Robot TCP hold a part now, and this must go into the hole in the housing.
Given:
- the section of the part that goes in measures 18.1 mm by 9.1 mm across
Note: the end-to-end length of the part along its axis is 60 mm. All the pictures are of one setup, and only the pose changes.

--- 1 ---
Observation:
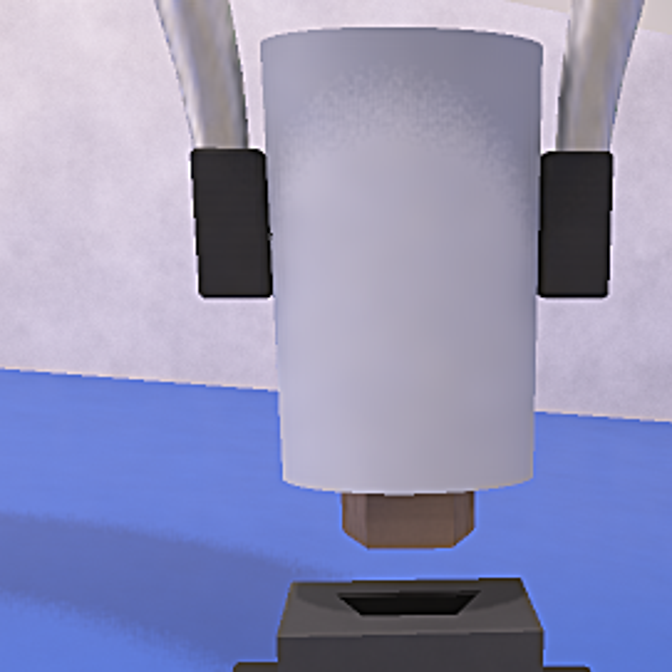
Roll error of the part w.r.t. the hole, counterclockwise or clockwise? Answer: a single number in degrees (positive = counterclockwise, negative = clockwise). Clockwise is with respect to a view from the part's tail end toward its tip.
0

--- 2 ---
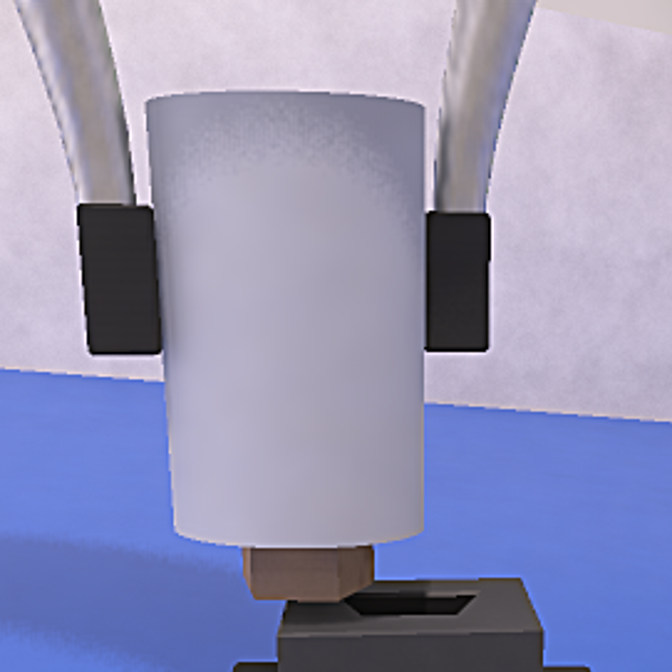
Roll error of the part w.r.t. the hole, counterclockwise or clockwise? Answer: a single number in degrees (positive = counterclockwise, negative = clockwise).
-8

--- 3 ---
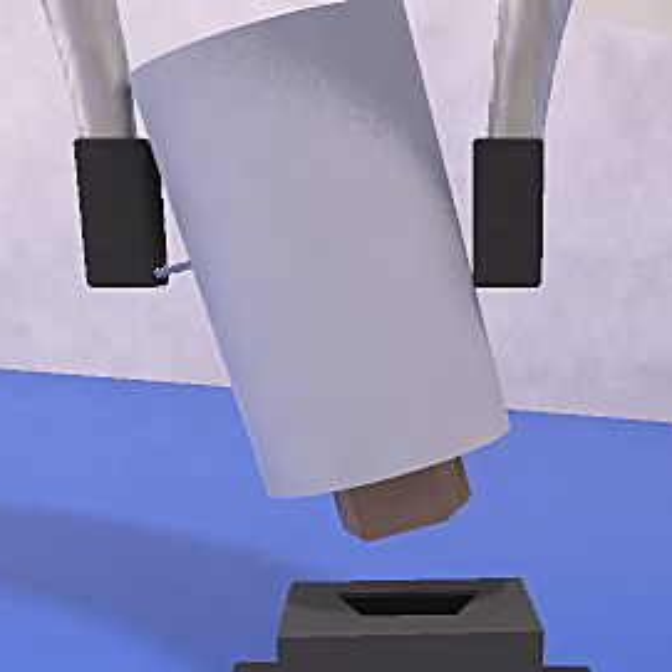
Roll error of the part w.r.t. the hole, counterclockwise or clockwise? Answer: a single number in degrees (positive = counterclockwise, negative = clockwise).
-3

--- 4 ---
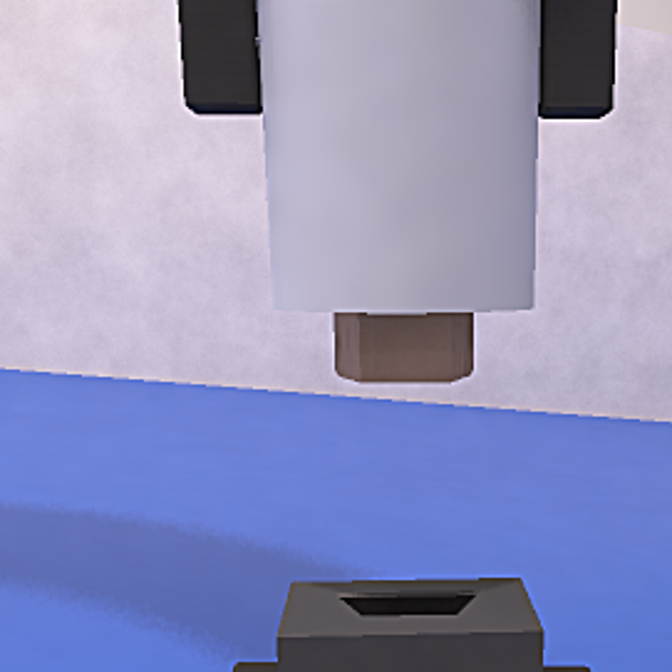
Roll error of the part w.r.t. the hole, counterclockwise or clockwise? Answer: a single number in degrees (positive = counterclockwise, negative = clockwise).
0

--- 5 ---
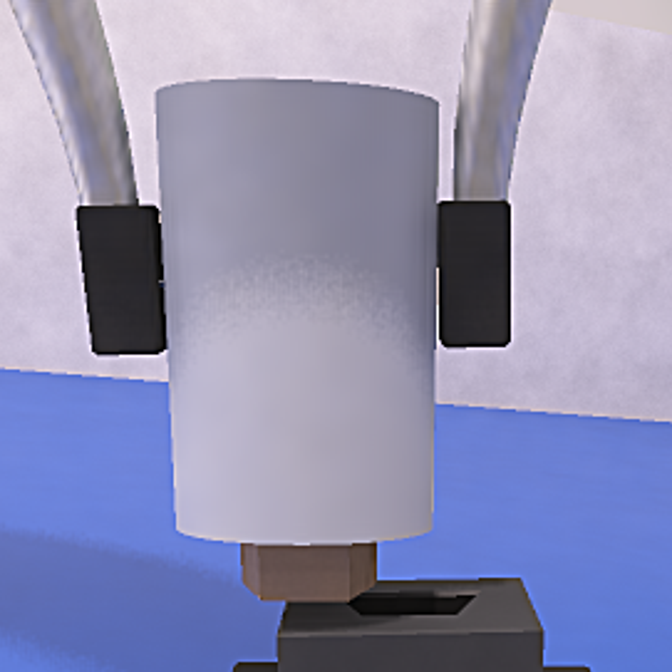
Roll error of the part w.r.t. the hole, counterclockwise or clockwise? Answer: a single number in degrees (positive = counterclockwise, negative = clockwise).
-1
